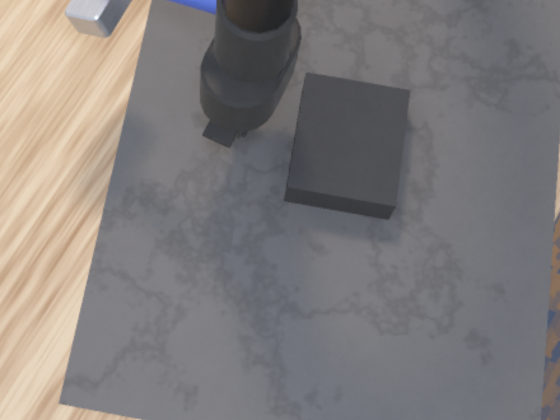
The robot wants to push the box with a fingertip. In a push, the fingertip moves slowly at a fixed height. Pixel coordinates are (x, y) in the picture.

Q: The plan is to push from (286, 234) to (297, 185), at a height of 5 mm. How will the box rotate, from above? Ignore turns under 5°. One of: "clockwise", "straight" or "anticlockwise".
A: clockwise

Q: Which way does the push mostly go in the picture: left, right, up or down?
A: up
